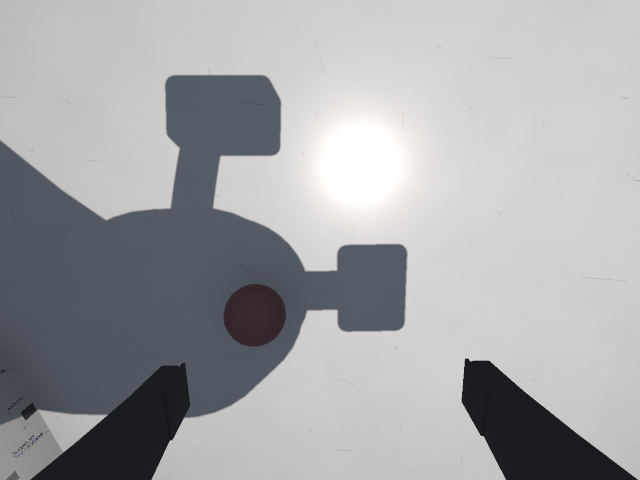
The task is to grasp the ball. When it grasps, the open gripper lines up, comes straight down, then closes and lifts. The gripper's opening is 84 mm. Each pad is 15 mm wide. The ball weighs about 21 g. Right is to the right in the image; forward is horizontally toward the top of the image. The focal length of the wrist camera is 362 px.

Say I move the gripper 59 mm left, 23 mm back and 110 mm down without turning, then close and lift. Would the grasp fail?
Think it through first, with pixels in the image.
Open fingertips: [158, 306] and [294, 304]
Their height above the table: 34 mm
Way in: clear.
The fingers overlap it by 6 mm from their tips.
They meet a corner or a slope.
That's too steep for friction to hold.
Answer: Yes.
